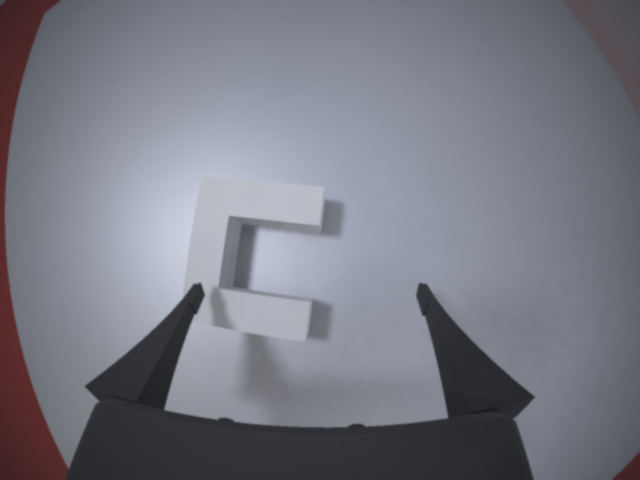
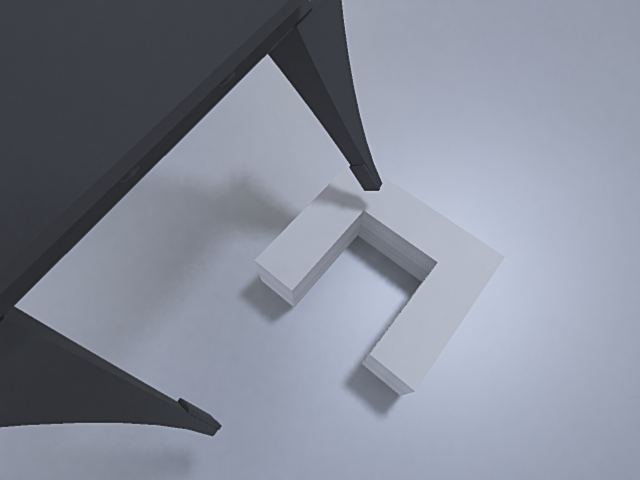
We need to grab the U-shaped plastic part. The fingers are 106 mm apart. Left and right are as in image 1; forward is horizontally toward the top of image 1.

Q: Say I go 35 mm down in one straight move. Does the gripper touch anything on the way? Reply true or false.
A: true
